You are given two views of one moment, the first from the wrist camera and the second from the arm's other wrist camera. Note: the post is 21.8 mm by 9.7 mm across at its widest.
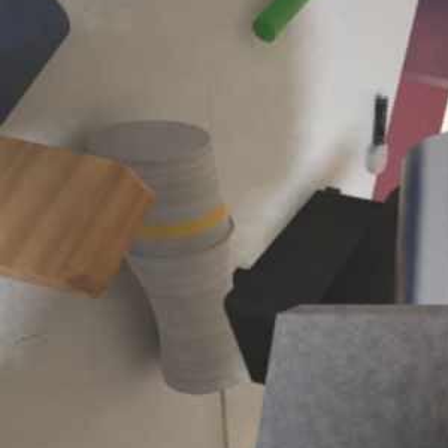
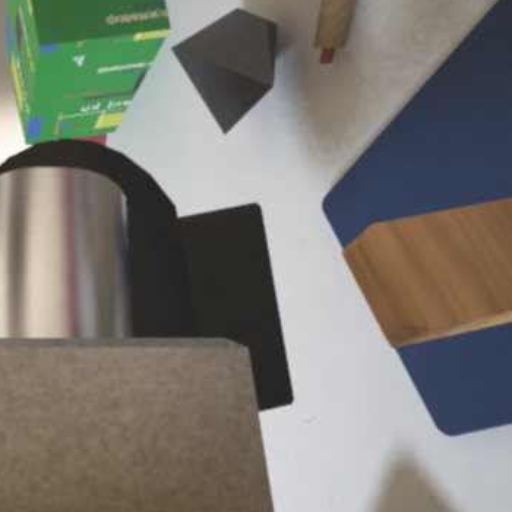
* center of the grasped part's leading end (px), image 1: x=286, y=280
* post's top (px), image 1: x=121, y=233
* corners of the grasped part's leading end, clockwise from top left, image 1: x=318, y=185, x=330, y=267, x=251, y=385, x=219, y=301
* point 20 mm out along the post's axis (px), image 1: x=233, y=259
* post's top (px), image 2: x=372, y=288
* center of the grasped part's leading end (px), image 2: x=246, y=305
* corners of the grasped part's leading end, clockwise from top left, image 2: x=206, y=223, x=261, y=199, x=296, y=406, x=235, y=385
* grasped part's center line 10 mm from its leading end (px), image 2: x=191, y=316
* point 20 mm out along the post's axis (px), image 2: x=275, y=308
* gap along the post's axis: 28 mm
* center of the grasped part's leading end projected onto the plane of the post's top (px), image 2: x=390, y=275
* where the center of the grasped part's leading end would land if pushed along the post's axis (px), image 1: x=139, y=246
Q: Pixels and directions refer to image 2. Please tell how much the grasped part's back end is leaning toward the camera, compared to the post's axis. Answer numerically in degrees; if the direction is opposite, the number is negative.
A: -2.1
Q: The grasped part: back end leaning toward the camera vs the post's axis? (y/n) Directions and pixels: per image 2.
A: no
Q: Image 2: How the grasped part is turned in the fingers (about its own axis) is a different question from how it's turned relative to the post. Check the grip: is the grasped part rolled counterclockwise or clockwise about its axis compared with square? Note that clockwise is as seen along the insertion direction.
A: clockwise
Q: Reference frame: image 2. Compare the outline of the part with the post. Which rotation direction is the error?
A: Clockwise
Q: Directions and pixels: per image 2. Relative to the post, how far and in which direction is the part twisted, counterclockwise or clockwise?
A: It's twisted 25.0° clockwise.
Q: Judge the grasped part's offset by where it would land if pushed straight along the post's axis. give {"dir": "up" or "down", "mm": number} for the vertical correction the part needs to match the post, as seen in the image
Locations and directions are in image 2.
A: {"dir": "down", "mm": 2}
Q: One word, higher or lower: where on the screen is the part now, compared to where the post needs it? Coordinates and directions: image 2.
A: higher
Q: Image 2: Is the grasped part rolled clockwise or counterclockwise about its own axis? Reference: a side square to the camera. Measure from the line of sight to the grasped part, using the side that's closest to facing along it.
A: clockwise
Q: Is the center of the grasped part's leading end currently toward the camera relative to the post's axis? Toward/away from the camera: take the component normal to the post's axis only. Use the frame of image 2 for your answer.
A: yes
